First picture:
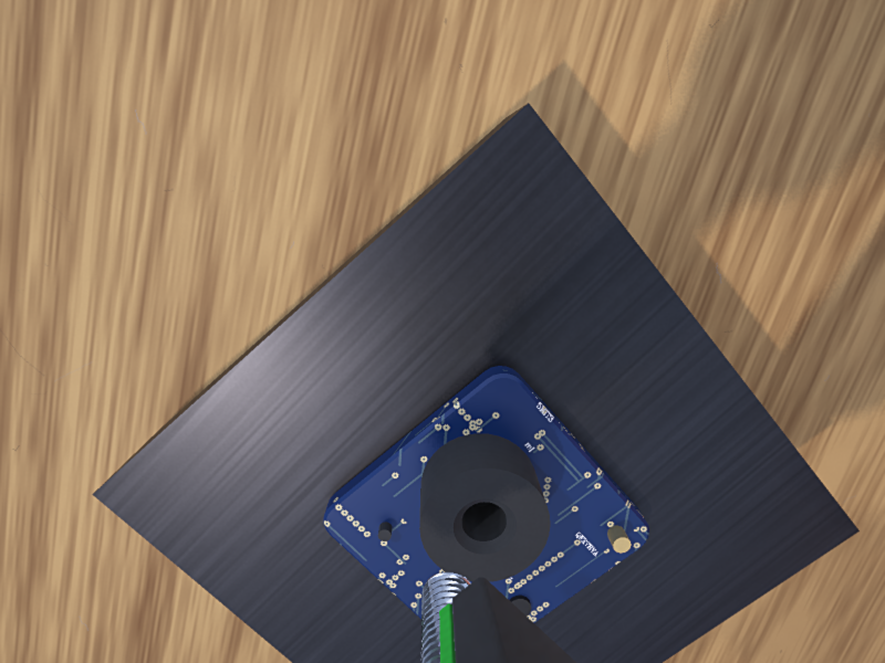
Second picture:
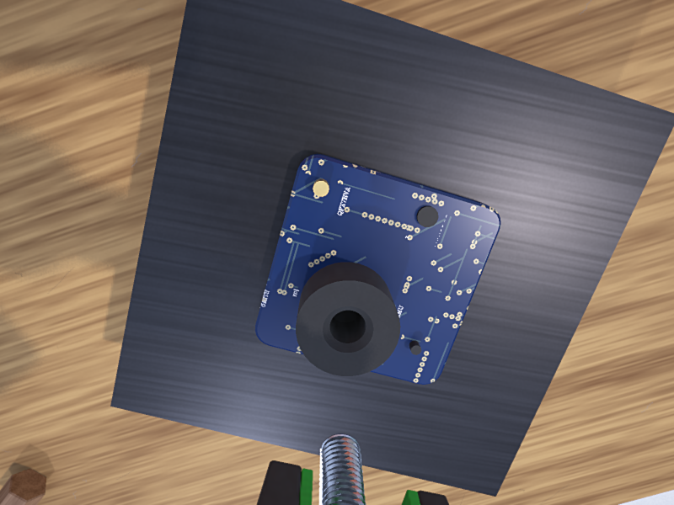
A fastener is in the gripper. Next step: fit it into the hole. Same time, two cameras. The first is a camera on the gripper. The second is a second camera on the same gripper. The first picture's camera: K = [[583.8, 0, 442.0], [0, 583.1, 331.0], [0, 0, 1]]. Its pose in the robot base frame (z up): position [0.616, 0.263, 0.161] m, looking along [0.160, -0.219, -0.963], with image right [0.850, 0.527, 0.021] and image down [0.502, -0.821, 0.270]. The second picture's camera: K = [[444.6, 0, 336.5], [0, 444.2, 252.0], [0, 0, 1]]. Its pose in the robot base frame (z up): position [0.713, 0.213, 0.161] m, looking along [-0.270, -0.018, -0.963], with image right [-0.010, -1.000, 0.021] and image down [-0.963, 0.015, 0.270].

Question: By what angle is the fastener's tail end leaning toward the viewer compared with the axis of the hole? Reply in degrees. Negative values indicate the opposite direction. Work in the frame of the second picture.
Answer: 0
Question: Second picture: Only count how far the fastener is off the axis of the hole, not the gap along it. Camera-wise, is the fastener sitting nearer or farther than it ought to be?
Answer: farther
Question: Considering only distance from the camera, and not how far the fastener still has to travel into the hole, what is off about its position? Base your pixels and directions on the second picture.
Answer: It is too far from the camera
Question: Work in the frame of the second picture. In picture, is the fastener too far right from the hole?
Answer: No
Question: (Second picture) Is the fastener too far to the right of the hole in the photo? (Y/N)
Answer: N
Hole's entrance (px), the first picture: (485, 527)
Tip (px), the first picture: (447, 592)
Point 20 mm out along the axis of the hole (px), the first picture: (495, 595)
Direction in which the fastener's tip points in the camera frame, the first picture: [-0.02, -0.27, 0.96]
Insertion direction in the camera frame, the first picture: [-0.02, -0.27, 0.96]
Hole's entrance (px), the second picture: (348, 329)
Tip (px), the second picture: (340, 449)
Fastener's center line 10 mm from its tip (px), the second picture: (341, 488)
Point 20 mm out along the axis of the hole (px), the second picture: (352, 371)
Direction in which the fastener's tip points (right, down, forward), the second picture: [-0.02, -0.27, 0.96]
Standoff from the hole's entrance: 29 mm
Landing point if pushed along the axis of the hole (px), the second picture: (337, 371)
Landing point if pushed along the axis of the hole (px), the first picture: (443, 489)
